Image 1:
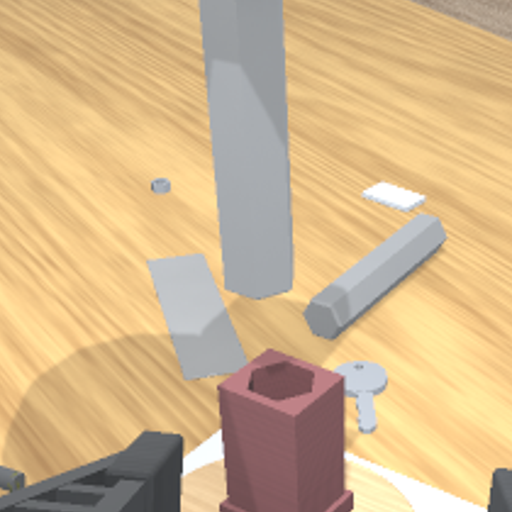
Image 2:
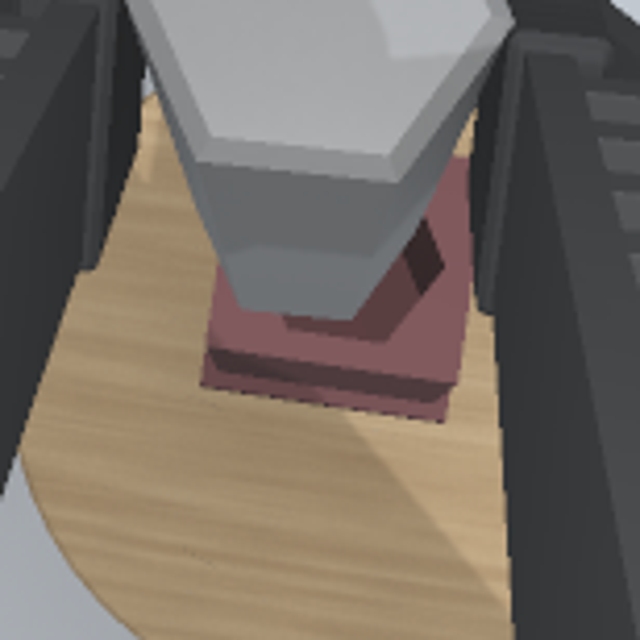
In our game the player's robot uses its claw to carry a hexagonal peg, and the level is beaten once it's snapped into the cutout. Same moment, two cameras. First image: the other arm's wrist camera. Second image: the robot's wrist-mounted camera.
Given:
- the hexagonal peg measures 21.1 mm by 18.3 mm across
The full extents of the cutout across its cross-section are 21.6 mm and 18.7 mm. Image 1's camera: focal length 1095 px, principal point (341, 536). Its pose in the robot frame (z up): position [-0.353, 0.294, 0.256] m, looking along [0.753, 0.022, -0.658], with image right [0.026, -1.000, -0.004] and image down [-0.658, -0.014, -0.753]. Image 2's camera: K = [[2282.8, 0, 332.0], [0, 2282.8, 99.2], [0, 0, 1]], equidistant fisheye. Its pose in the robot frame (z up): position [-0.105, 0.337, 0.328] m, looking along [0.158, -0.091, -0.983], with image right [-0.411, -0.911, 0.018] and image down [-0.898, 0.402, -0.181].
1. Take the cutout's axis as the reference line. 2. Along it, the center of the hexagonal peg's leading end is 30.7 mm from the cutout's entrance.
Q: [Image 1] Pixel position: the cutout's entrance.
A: (281, 380)
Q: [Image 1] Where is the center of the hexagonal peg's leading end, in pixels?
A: (260, 283)
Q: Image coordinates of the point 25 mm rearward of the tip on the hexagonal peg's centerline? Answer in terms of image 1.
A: (254, 197)
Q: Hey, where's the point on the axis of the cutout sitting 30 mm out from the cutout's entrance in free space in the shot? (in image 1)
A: (277, 288)
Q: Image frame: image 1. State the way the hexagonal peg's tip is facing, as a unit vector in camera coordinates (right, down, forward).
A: [0.01, 0.75, 0.67]
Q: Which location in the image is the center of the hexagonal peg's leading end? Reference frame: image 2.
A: (305, 222)
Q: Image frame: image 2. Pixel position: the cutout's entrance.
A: (348, 252)
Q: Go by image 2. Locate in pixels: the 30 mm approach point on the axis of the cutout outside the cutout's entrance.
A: (356, 216)
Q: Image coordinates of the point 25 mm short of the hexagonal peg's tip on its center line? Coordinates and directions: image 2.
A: (307, 188)
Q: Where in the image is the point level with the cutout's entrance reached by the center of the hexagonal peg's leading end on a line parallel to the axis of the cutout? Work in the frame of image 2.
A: (303, 258)
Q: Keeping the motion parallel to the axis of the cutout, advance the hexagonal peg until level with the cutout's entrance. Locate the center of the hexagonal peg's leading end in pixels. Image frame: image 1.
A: (265, 377)
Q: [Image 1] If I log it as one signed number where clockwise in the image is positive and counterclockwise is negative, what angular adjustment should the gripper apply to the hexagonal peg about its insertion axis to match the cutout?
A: 3°
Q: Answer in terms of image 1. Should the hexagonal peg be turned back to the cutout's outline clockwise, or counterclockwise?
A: clockwise
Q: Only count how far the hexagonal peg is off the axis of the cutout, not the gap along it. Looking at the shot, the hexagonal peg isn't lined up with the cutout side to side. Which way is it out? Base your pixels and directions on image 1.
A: Left
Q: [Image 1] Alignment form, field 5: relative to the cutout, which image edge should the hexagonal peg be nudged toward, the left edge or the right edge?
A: Right edge
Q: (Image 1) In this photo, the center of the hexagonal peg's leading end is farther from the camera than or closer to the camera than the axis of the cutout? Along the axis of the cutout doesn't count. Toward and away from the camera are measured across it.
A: farther
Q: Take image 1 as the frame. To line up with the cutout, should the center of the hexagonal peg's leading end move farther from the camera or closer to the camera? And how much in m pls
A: 0.0019 m closer
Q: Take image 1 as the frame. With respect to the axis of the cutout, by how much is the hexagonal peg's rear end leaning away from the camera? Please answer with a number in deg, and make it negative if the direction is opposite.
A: -1
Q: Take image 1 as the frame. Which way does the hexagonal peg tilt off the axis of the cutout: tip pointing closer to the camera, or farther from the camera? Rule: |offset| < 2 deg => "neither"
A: neither
